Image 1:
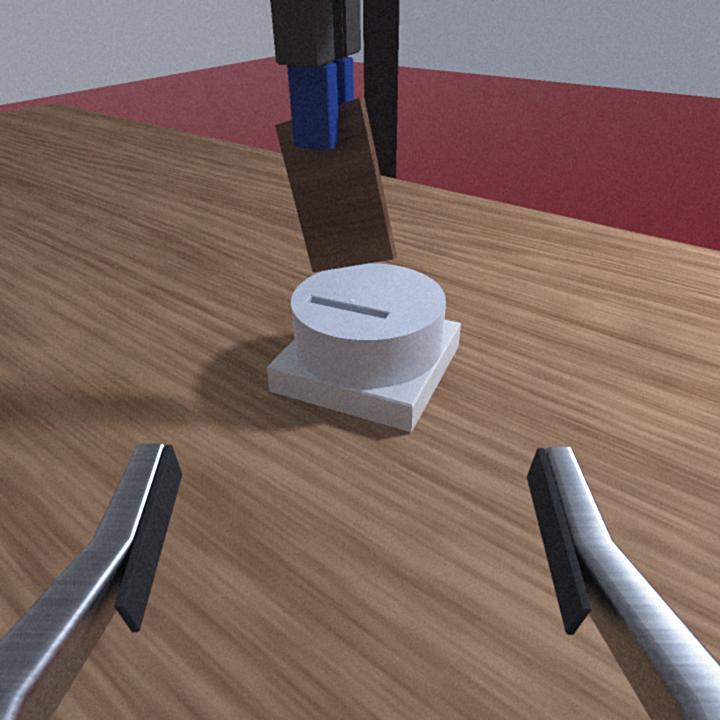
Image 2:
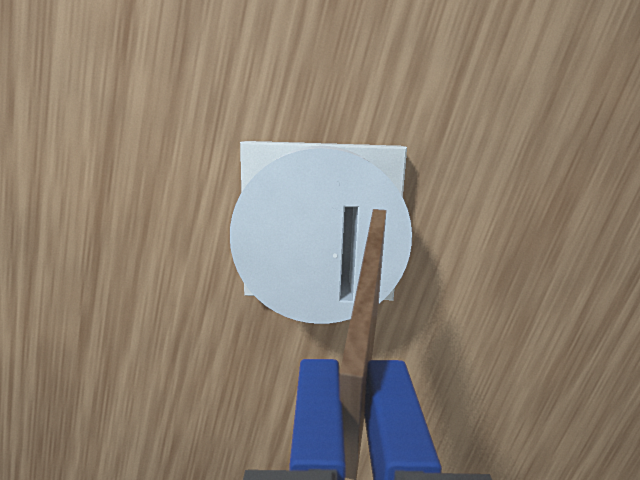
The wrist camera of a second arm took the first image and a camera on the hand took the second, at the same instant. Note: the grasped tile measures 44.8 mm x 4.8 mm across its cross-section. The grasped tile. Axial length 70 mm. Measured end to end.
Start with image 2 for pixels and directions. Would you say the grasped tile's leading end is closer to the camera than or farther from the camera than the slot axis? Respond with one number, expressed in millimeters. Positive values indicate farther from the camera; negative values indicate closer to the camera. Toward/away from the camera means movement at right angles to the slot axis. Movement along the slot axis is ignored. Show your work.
Image 2: tip at [376, 259], slot at [348, 255]
Image 1: tip at [353, 265], slot at [346, 306]
Let g be the gap along the axis, d the offset away from image 2's camera, and s the offset to the right in image 2
s ≈ 10.6 mm
In image 2 it looks 3.3 mm out along the axis: 0.32 g + 0.94 d - 0.09 s = 3.3
In image 1 it looks 19.8 mm out along the axis: 0.86 g + 0.07 d - 0.5 s = 19.8
Solving: g = 29.6 mm, d = -5.6 mm
Final answer: -5.6

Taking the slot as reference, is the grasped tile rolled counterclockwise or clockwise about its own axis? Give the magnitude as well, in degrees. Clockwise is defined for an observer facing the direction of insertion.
1° counterclockwise

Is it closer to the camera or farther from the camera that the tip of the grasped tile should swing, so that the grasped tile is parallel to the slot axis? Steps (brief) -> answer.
Tip at [376, 259]
50 mm back along its center line: [359, 364]
If it were straight, that would be at [400, 321]
The difference has a component of 38.8 px farther from the camera
At about 3.25 px/mm, that's 38.8 / 3.25 = 11.9 mm
Its tail end leans asin(11.9 / 50) = 14° that way, so its tip points closer to the camera
Final answer: farther

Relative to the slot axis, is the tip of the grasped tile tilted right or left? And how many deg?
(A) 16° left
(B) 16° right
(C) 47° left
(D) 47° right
B

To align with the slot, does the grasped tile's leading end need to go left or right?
left

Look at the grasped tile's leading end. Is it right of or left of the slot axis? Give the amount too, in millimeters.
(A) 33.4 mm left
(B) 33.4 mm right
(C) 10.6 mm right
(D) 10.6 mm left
C
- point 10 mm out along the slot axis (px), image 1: [346, 289]
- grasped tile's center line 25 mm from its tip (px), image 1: [341, 213]
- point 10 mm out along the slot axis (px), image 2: [350, 263]
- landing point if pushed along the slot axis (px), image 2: [367, 238]
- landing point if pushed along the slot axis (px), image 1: [355, 317]

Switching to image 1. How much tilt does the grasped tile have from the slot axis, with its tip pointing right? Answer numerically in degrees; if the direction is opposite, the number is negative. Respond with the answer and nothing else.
12

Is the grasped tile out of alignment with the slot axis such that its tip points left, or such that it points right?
right
